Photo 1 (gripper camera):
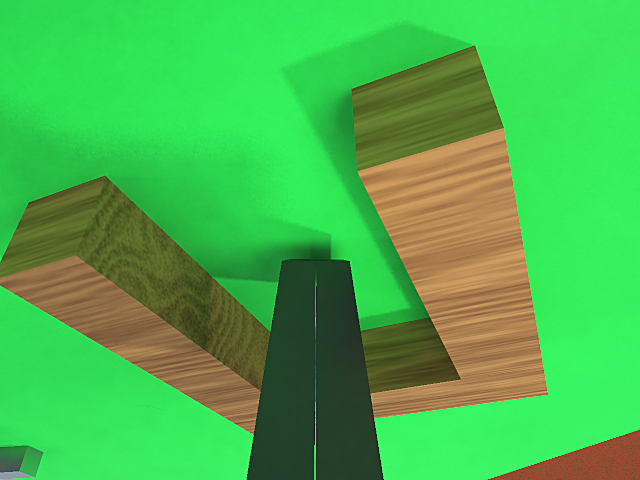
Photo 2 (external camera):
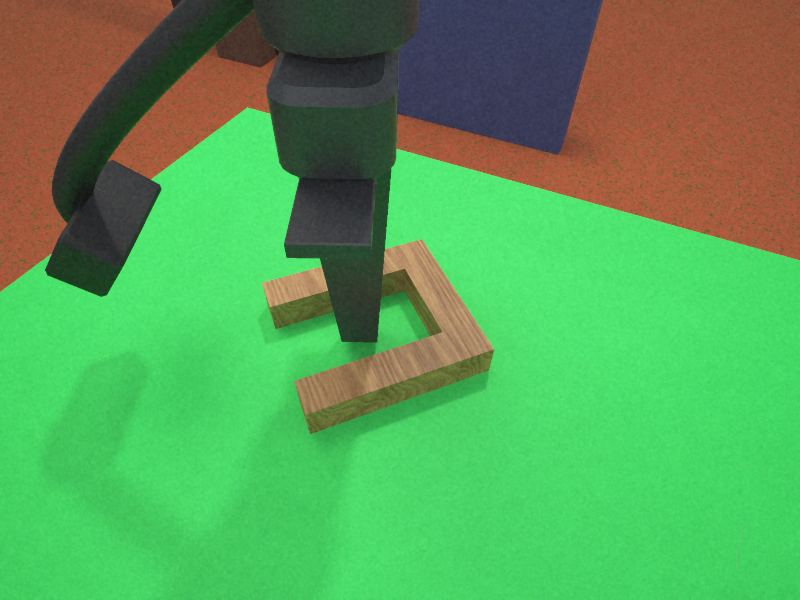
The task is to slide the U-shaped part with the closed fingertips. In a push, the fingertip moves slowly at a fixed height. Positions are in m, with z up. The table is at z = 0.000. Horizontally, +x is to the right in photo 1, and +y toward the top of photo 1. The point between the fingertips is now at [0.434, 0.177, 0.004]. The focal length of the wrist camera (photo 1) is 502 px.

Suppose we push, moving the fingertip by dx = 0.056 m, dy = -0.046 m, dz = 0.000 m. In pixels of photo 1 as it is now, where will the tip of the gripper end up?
[510, 366]

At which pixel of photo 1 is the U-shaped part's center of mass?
[336, 326]

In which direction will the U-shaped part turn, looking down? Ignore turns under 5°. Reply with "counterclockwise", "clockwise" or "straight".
clockwise
